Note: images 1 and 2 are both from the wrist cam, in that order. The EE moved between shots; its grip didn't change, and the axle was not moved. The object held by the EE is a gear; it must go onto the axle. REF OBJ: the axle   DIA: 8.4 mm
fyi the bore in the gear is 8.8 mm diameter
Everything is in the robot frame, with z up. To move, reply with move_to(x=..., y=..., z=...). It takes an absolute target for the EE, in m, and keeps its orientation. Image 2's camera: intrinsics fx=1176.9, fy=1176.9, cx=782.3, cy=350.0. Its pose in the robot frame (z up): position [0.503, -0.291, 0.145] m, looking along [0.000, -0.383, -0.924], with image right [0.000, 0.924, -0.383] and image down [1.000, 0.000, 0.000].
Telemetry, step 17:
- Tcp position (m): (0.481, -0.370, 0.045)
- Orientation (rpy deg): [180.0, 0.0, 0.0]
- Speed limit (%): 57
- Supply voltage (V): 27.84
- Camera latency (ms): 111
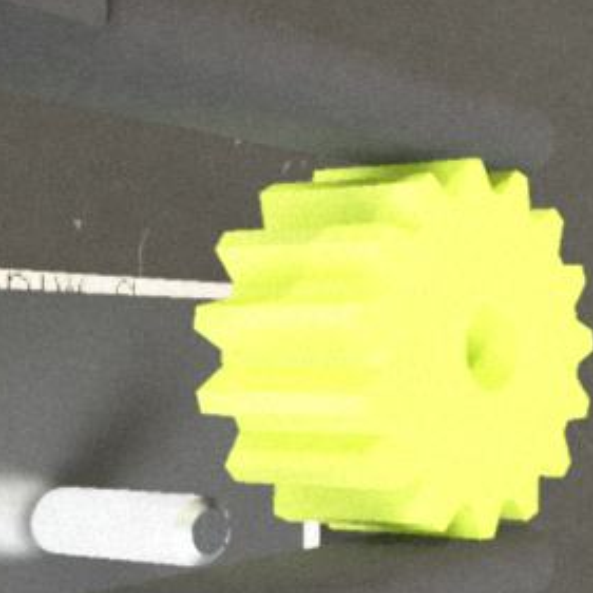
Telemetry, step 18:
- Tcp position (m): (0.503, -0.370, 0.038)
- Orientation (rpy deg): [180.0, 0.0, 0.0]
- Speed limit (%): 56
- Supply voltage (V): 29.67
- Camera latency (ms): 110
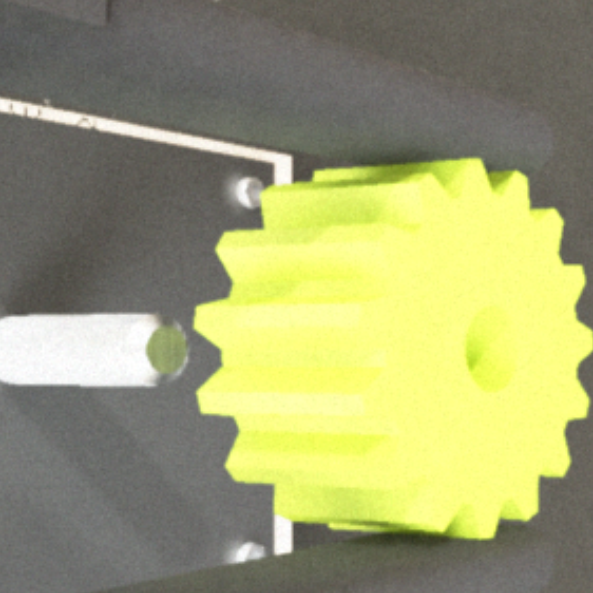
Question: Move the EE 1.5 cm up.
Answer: move_to(x=0.503, y=-0.370, z=0.053)
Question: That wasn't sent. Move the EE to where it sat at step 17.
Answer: move_to(x=0.481, y=-0.370, z=0.045)
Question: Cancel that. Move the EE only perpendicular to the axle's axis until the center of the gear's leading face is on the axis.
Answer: move_to(x=0.503, y=-0.370, z=0.038)
